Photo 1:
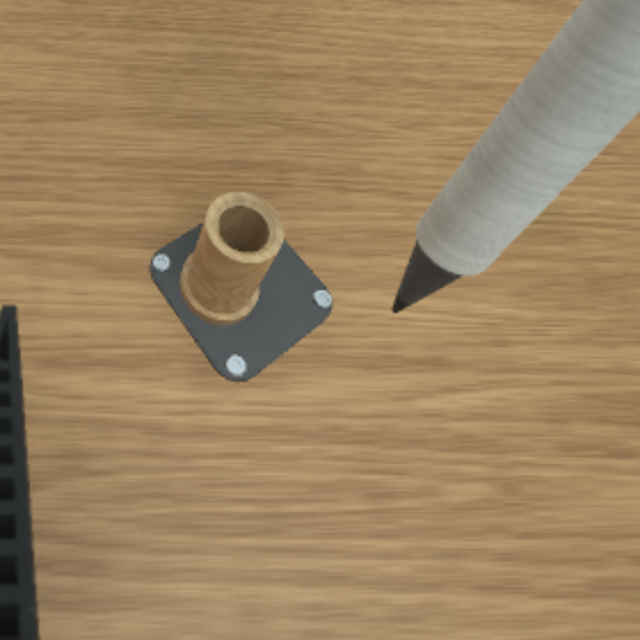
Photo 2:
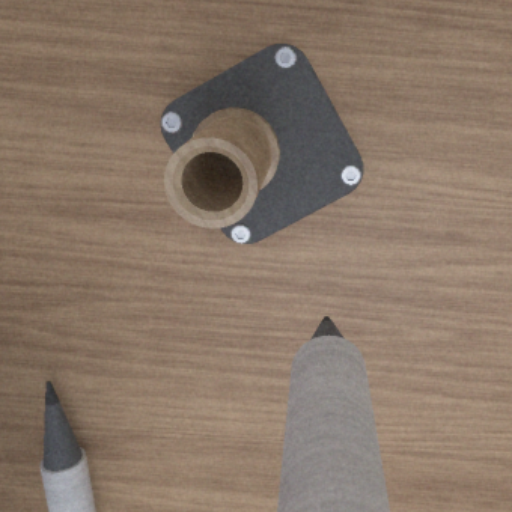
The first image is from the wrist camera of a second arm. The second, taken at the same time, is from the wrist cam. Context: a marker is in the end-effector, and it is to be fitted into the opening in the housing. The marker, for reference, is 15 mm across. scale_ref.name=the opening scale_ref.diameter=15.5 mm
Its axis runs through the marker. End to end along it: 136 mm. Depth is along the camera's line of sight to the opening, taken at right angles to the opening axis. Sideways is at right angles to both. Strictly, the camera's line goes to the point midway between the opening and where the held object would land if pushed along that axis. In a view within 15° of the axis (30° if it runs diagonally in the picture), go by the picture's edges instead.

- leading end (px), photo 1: [394, 310]
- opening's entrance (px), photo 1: [244, 225]
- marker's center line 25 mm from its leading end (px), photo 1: [440, 257]
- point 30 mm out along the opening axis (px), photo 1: [270, 168]
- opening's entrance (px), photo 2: [210, 183]
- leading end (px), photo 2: [326, 318]
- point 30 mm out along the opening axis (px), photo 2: [184, 217]
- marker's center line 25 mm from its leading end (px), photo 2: [328, 359]
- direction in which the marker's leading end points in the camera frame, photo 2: [-0.03, -0.19, 0.98]
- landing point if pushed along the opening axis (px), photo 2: [327, 299]
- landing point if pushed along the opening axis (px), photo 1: [376, 327]
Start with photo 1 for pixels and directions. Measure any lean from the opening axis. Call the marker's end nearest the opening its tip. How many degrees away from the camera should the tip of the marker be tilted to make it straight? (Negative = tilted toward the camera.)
5°
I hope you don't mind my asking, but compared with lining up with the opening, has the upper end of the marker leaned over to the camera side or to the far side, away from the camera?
Far side
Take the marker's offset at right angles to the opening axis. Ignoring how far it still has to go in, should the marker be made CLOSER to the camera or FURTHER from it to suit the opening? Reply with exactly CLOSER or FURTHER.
FURTHER
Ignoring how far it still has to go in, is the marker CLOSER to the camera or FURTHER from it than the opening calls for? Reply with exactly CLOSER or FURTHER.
CLOSER
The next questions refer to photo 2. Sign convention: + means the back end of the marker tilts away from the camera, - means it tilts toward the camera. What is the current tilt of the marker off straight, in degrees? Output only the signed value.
-5
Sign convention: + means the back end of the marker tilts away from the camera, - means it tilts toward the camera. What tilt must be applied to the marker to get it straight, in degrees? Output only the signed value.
+5
